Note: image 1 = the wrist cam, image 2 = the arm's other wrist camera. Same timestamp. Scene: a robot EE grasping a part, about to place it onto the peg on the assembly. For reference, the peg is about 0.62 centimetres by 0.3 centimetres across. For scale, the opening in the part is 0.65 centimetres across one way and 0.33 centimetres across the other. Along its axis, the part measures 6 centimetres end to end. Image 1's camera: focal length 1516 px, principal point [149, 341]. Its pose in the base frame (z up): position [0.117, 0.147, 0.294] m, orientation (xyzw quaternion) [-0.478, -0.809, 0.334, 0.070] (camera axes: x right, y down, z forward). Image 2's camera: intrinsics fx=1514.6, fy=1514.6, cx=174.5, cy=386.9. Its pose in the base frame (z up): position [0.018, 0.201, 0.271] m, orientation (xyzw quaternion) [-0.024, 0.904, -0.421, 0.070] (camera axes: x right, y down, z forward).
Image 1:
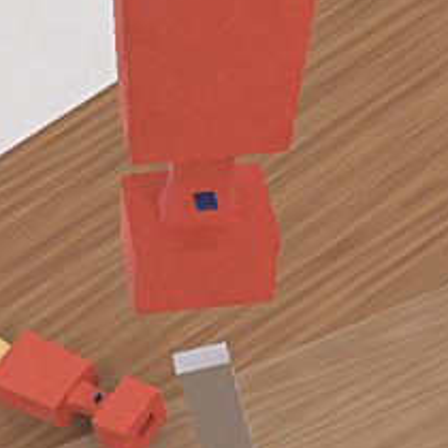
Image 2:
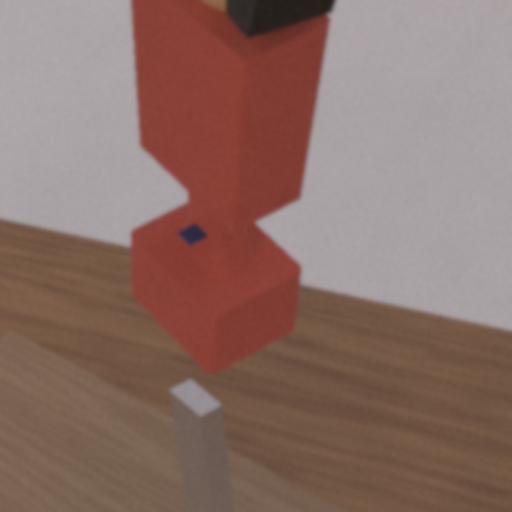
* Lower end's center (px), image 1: [196, 268]
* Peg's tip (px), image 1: [201, 358]
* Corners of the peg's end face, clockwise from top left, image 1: [172, 354], [225, 341], [229, 362], [176, 374]
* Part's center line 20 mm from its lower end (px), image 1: [203, 132]
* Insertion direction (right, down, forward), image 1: [0.21, 0.61, 0.77]
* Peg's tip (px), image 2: [195, 397]
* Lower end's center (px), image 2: [212, 310]
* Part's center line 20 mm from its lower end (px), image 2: [218, 174]
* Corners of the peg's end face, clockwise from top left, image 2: [169, 390], [190, 378], [221, 404], [200, 416]
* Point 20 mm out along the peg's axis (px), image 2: [176, 254]
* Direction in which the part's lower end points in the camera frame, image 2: [-0.01, 0.64, 0.77]
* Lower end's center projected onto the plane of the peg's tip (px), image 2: [222, 397]
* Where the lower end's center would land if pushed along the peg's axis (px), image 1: [215, 338]

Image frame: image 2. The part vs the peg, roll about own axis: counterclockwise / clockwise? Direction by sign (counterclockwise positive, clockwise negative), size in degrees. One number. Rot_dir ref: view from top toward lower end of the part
0.8

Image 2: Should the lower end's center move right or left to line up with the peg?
Left

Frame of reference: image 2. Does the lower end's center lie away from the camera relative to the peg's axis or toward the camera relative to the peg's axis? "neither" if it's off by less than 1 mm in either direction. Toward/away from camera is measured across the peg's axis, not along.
neither

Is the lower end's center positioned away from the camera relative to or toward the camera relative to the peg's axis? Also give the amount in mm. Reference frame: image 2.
0.6 mm toward

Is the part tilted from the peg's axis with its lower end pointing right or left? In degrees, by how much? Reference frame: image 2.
6.1 degrees left

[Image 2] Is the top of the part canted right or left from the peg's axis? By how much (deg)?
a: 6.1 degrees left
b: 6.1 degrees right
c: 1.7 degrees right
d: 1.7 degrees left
b

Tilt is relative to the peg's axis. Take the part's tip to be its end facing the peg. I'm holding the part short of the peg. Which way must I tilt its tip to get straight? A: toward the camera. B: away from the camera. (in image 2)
A

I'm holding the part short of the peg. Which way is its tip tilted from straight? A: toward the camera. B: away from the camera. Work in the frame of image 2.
B
